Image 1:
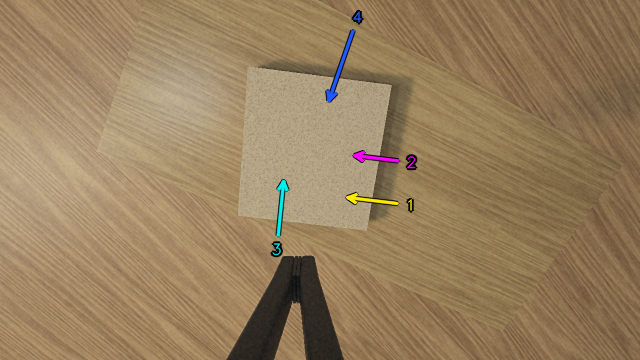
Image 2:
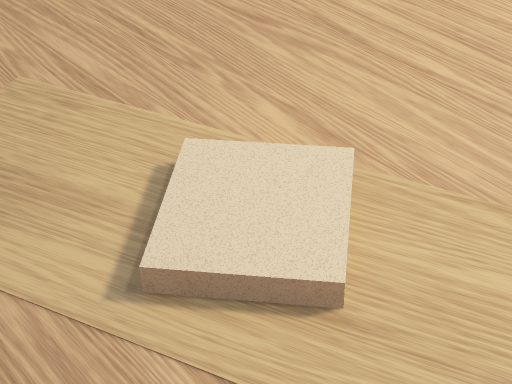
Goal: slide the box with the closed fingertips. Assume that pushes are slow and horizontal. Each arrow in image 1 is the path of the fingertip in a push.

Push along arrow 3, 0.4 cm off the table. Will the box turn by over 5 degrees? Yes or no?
Yes
